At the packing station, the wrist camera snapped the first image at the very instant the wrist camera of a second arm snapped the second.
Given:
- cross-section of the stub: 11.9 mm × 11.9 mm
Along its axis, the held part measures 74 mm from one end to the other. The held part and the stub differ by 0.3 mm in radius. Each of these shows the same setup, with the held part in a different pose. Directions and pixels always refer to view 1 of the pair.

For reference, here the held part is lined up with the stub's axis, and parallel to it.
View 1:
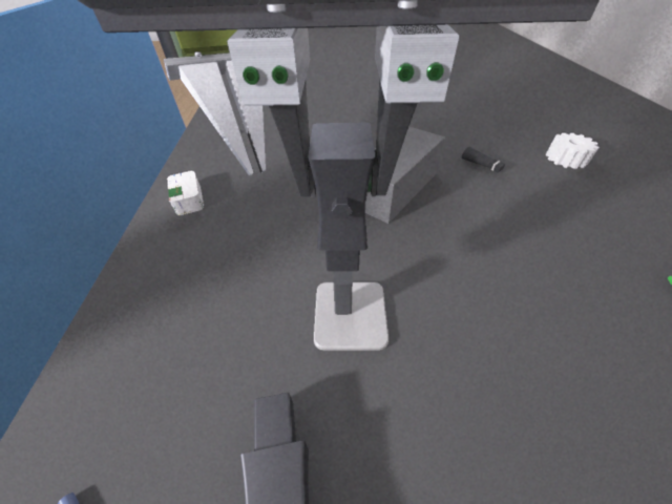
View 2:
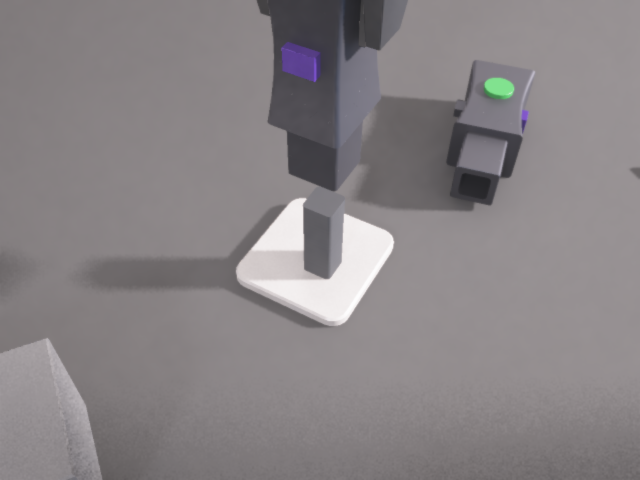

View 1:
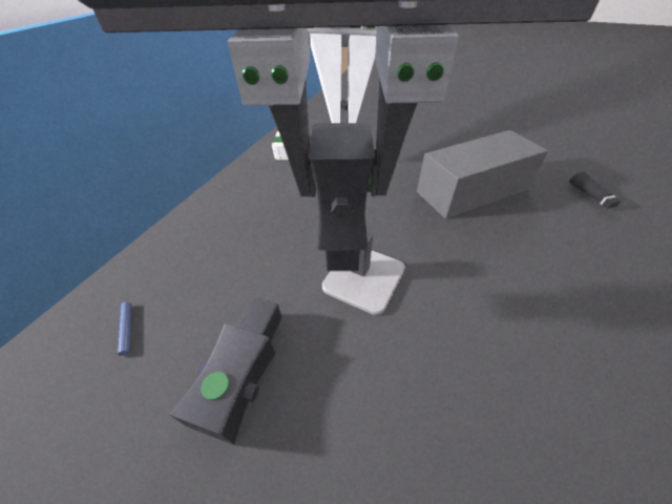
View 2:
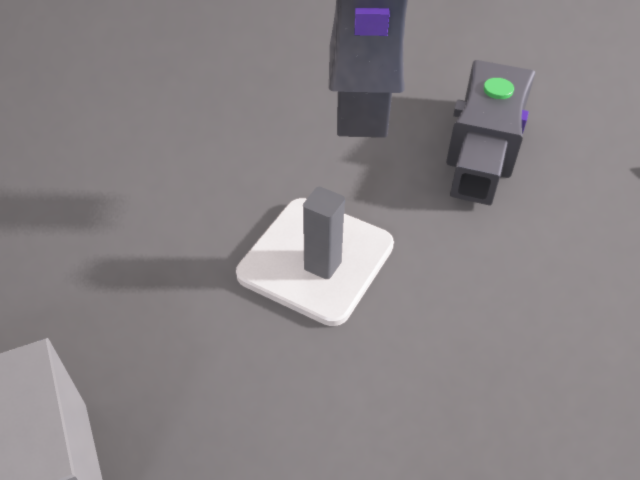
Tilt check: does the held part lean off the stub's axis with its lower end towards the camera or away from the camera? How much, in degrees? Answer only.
0°

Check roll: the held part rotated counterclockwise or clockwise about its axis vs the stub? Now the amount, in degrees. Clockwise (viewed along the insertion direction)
Counterclockwise, 28°

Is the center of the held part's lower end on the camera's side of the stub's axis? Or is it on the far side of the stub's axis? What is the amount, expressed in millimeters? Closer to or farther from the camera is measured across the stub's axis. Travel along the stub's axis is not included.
Camera's side, 31 mm
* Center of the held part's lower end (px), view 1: (342, 259)

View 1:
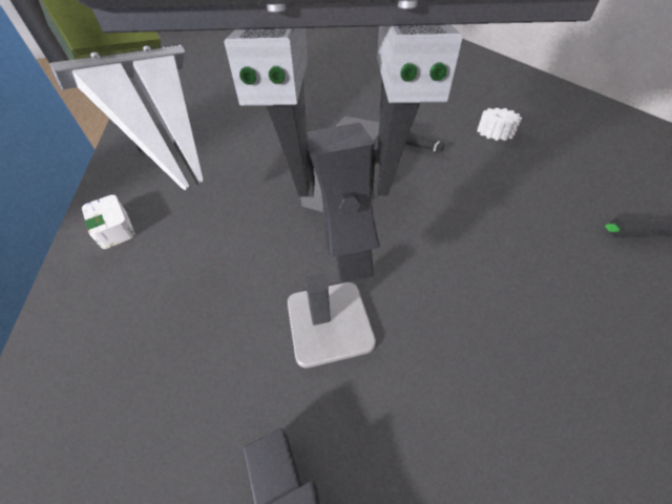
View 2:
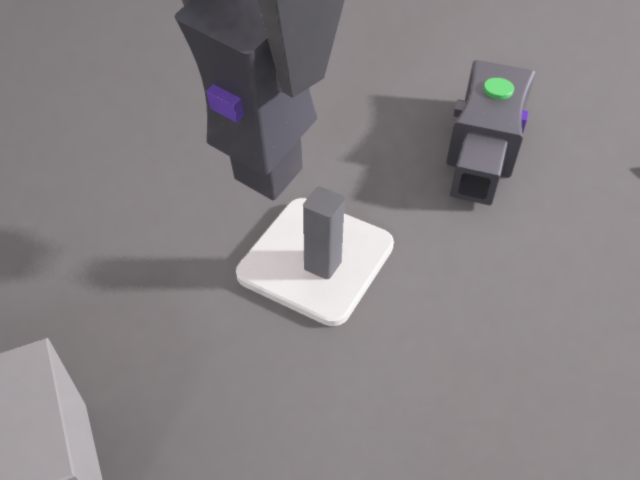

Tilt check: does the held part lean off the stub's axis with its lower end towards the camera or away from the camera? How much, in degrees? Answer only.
Towards, 9°

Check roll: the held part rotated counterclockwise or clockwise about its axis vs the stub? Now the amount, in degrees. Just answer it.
Clockwise, 5°

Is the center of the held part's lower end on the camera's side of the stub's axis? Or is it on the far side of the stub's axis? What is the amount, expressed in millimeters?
Far side, 5 mm
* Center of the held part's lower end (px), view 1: (354, 268)

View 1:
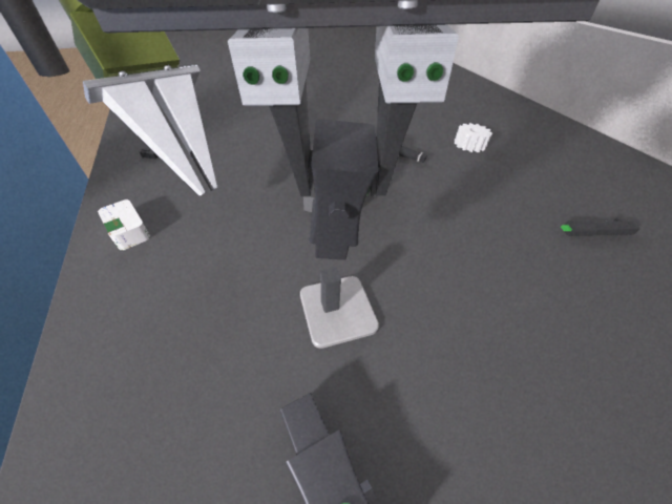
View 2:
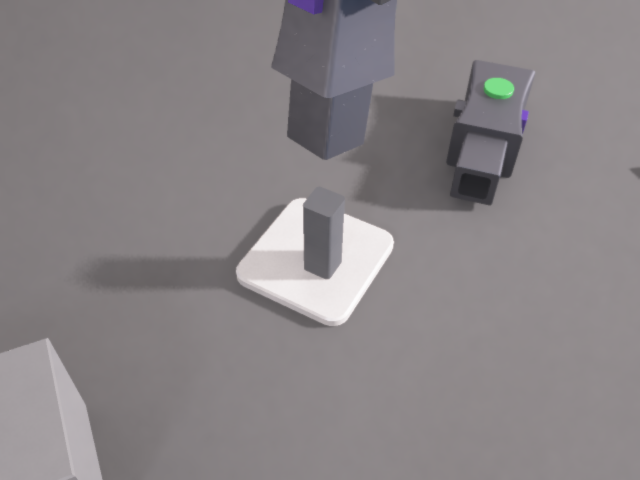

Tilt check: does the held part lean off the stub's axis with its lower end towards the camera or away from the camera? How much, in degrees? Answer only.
Away, 11°

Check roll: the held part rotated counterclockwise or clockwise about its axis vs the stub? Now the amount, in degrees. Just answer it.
Clockwise, 17°

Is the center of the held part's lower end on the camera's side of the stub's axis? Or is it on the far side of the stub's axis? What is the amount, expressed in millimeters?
0 mm
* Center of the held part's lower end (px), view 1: (331, 246)

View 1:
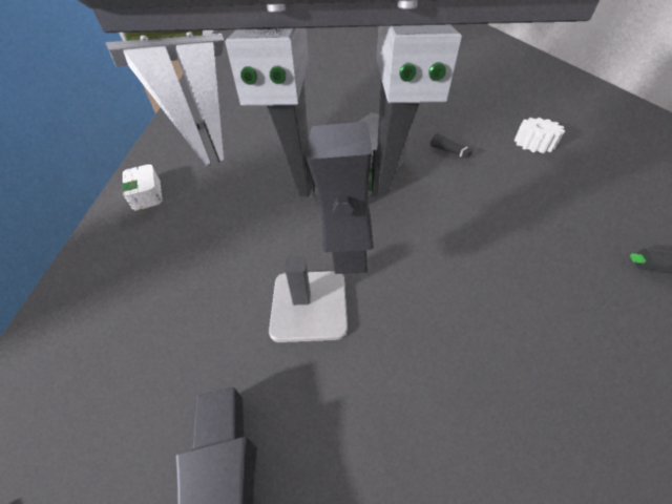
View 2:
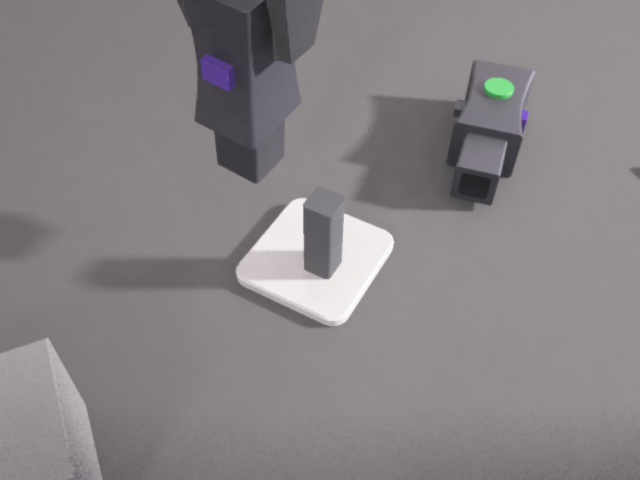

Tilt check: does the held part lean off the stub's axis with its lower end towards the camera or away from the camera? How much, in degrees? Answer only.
Towards, 3°

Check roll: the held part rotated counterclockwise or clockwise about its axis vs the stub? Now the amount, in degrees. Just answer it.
Clockwise, 3°

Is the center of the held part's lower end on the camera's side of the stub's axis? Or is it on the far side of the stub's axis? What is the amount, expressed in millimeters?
Camera's side, 5 mm
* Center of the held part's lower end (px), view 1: (350, 261)
